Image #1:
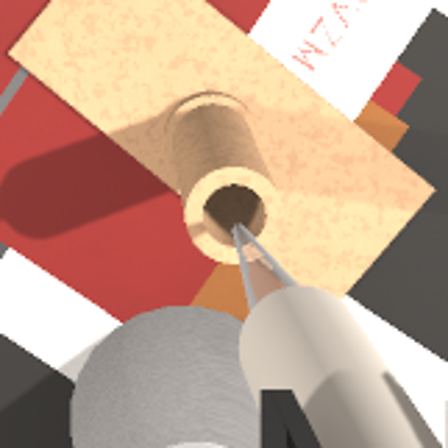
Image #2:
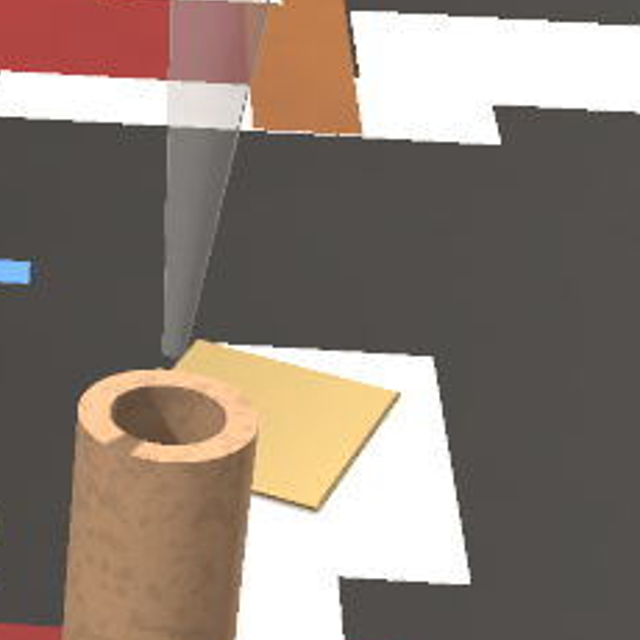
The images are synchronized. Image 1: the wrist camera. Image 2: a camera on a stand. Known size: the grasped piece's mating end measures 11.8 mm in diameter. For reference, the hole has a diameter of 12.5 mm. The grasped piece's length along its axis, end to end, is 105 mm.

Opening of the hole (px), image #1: (234, 215)
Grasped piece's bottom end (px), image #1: (238, 230)
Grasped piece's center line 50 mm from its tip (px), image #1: (299, 345)
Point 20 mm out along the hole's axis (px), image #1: (246, 254)
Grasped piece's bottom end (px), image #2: (174, 353)
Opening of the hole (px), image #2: (168, 414)
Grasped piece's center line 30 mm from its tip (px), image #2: (208, 86)
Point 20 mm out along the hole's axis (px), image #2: (183, 248)
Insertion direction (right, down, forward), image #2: [-0.03, 0.86, 0.51]
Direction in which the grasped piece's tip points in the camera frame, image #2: [-0.07, 0.88, 0.46]
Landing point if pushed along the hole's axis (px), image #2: (168, 414)
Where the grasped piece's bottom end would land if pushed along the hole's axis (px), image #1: (234, 216)
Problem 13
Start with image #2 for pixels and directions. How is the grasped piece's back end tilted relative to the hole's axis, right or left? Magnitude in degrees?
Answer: Right, 2°
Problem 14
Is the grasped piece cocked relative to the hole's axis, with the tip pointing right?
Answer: No
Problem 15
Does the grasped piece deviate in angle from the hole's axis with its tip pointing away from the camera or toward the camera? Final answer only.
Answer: Toward
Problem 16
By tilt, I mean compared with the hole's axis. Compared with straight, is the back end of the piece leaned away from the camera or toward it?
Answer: Away from the camera
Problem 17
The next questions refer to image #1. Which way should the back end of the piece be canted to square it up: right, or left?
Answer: It should be canted left.
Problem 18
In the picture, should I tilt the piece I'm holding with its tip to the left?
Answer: No
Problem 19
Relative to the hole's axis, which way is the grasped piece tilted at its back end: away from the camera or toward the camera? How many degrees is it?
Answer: Toward, 1°
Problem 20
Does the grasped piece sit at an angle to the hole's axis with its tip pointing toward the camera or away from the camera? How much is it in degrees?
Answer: Away, 1°
